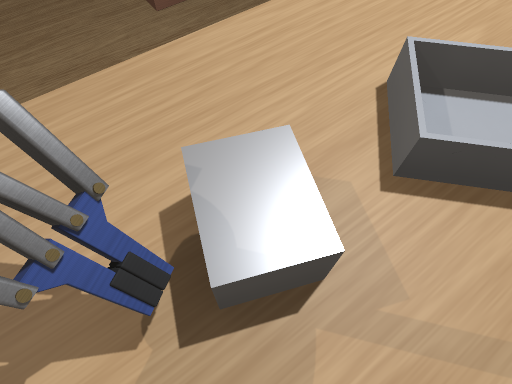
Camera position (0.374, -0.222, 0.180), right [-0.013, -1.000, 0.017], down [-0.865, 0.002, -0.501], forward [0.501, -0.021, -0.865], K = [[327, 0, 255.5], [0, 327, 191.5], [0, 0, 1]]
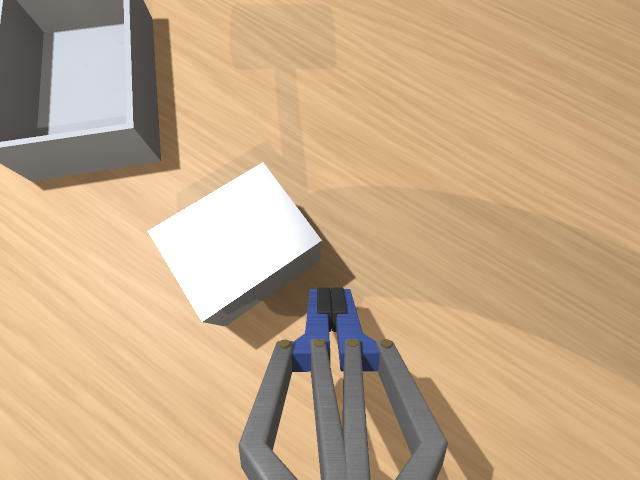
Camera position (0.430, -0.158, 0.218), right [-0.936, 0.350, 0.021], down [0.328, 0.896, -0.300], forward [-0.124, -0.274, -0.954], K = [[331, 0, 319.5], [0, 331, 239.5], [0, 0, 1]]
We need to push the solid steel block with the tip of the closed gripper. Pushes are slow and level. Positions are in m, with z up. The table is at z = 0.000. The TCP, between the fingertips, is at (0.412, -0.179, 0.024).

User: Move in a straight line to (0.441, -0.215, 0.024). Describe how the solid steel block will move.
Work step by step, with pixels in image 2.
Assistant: The push goes from (330, 296) to (262, 257).
In image 2, it goes mostly left.
The center of mass is at (243, 247).
The push's line passes through the center of mass.
Pushing left, through the center of mass, slides it with almost no turn.
Answer: It slides along with almost no turn.

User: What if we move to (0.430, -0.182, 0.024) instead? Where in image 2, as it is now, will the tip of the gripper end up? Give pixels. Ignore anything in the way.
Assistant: (298, 301)

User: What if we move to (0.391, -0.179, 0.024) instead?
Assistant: (362, 284)

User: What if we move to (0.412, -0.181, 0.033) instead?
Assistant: (329, 291)

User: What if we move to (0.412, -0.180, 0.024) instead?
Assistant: (329, 294)

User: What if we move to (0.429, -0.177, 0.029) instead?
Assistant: (302, 309)

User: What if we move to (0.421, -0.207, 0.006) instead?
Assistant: (300, 264)

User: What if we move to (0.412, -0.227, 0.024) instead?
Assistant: (302, 223)
